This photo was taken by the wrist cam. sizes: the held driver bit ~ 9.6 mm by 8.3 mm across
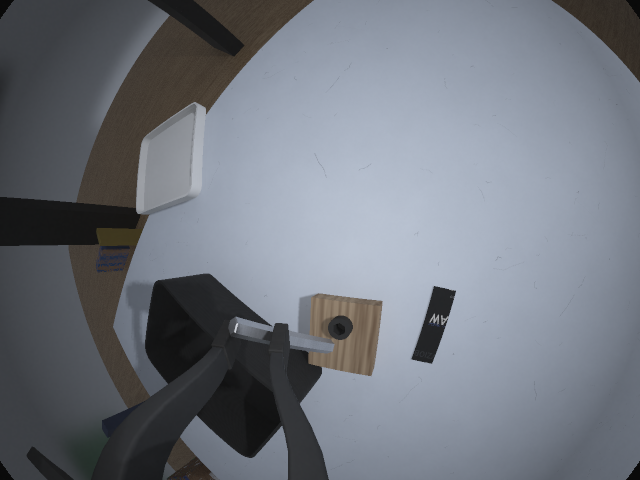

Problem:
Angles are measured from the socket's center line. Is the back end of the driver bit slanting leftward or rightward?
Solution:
It slants leftward.
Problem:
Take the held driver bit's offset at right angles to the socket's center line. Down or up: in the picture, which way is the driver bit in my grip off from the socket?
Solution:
down
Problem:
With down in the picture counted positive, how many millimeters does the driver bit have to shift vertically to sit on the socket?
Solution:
-3.5 mm
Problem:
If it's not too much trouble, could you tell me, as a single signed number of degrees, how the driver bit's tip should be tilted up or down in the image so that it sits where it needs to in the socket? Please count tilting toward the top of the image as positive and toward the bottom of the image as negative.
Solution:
+24°
